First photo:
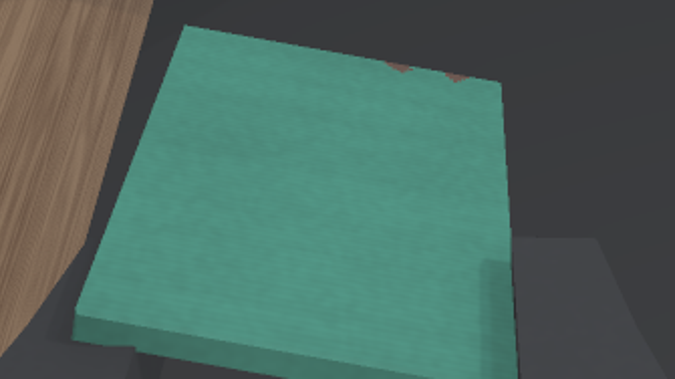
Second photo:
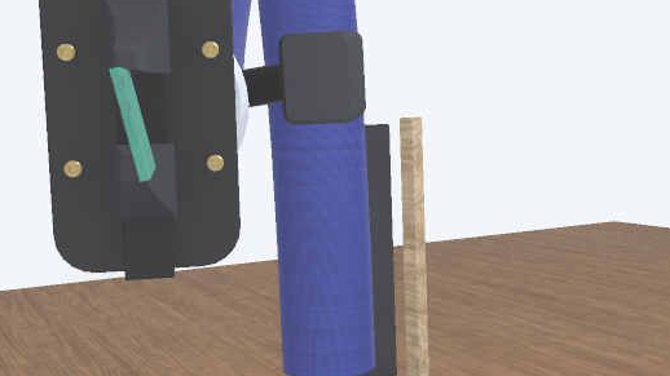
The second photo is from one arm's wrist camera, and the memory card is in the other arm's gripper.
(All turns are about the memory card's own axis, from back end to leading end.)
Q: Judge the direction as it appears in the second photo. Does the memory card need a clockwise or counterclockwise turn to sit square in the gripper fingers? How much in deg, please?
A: 12 degrees clockwise

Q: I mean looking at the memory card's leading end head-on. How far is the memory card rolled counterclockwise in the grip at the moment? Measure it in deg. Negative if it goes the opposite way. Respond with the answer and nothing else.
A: 12

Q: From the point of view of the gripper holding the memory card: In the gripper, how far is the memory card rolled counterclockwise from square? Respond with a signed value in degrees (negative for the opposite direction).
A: -12

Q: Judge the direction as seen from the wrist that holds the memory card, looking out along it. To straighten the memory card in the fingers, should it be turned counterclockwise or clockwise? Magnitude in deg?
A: 12 degrees counterclockwise
